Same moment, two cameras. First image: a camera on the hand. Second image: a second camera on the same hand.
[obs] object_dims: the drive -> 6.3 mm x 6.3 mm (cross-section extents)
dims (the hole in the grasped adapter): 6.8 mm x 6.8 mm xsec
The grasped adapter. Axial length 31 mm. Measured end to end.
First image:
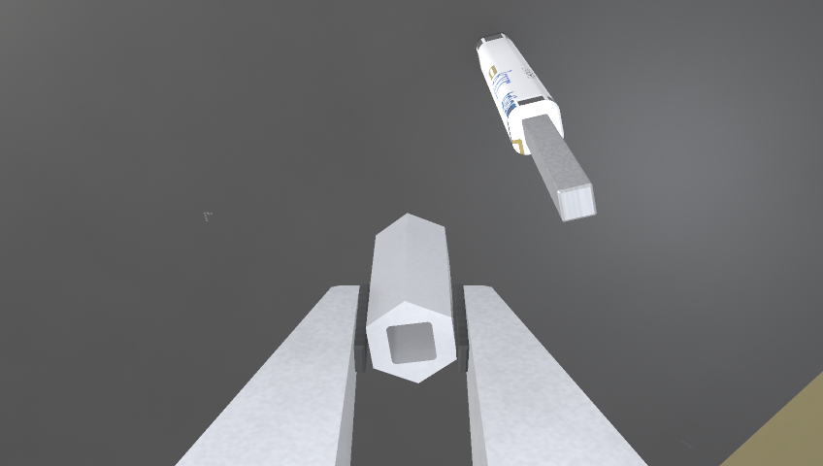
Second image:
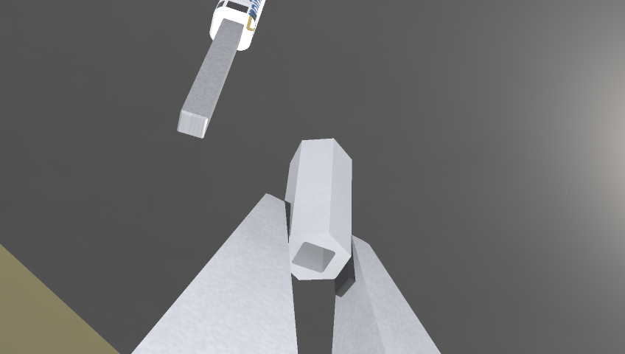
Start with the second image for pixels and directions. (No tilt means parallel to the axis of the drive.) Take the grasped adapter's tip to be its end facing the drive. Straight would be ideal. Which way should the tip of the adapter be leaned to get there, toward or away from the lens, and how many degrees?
Toward the lens, 2°
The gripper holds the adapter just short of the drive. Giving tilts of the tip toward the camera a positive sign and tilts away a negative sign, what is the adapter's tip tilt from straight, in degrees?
-2°
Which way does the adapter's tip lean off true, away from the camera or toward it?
Away
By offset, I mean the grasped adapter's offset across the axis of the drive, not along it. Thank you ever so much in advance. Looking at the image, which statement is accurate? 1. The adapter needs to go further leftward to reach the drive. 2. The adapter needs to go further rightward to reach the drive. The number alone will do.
1
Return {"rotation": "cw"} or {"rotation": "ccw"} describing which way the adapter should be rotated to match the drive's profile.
{"rotation": "ccw"}
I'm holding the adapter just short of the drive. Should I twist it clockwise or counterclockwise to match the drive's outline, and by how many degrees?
Counterclockwise, 6 degrees.
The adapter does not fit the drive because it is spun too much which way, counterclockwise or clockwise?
clockwise
